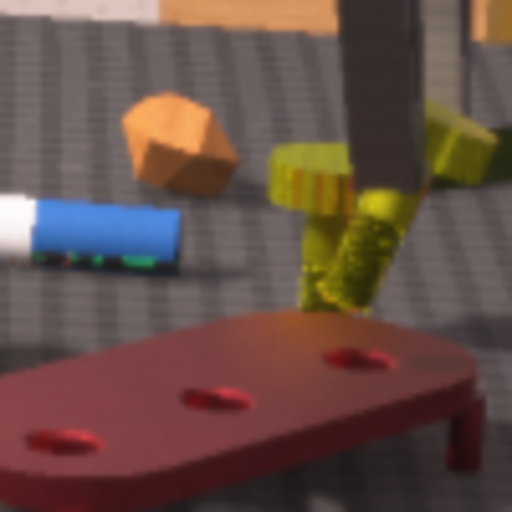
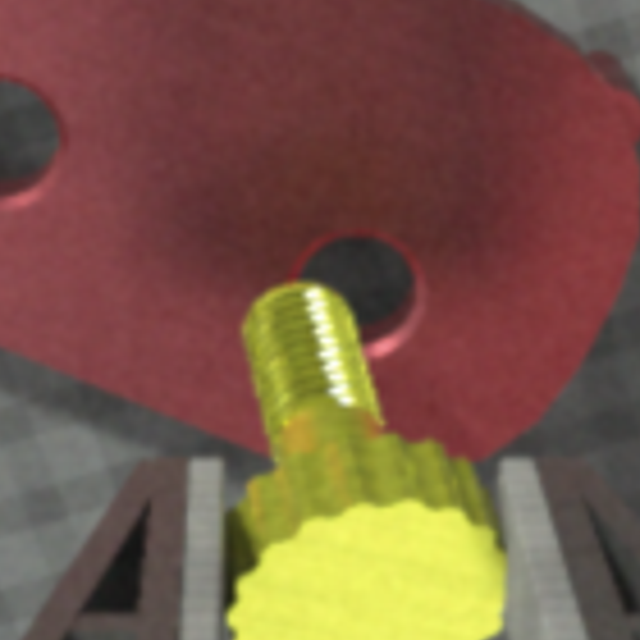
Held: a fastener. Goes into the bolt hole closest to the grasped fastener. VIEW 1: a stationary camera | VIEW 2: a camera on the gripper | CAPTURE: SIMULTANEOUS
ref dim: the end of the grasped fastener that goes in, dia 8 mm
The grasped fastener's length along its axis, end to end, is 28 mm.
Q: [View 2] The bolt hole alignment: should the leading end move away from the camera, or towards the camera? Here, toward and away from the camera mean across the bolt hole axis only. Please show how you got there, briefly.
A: View 2: leading end at (295, 321), bolt hole at (356, 294)
View 1: leading end at (343, 302), bolt hole at (358, 360)
Let g be the gap along the axis, d the offset away from view 2's camera, and s the offset to the right in view 2
s ≈ -4.7 mm
In view 2 it looks 1.6 mm out along the axis: 0.37 g + 0.93 d + 0.03 s = 1.6
In view 1 it looks 7.6 mm out along the axis: 0.96 g - 0.05 d + 0.27 s = 7.6
Solving: g = 9.1 mm, d = -1.8 mm
=> Away
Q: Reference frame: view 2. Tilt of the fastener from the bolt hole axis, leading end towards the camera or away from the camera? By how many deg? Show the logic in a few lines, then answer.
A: If it were straight, the fastener would be seen about 22° from end-on
It's seen about 43° from end-on
Its tail end leans 43 - 22 = 21° away from the camera, so its leading end points towards the camera
=> Towards, 21°
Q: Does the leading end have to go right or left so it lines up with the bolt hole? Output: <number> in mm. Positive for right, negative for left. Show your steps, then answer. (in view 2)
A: Leading end at (295, 321), bolt hole at (356, 294)
Gap along the axis ≈ 9.1 mm
Pushed straight in, it lands at (294, 277)
Its miss has a component of 61.1 px left
Scale that way ≈ 13.03 px/mm
Offset = 61.1 / 13.03 = 4.7 mm
=> 4.7
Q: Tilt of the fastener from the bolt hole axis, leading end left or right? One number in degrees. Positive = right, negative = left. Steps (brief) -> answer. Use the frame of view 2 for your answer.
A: Leading end at (295, 321)
20 mm back along its center line: (347, 514)
If it were straight, that would be at (299, 434)
The difference has a component of 43.0 px right
At about 14.9 px/mm, that's 43.0 / 14.9 = 2.9 mm
Its tail end leans asin(2.9 / 20) = 8° that way, so its leading end points left
=> -8
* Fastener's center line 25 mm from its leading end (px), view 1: (422, 133)
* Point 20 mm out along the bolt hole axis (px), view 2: (366, 399)
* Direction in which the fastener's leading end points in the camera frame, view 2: [-0.16, -0.67, 0.72]
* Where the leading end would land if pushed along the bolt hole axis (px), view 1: (339, 367)
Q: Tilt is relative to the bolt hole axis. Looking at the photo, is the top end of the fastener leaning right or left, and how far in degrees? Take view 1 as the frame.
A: Right, 21°
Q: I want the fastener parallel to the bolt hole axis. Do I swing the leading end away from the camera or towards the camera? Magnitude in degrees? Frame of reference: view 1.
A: Away, 5°
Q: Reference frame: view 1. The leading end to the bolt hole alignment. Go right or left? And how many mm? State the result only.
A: Right, 2.5 mm
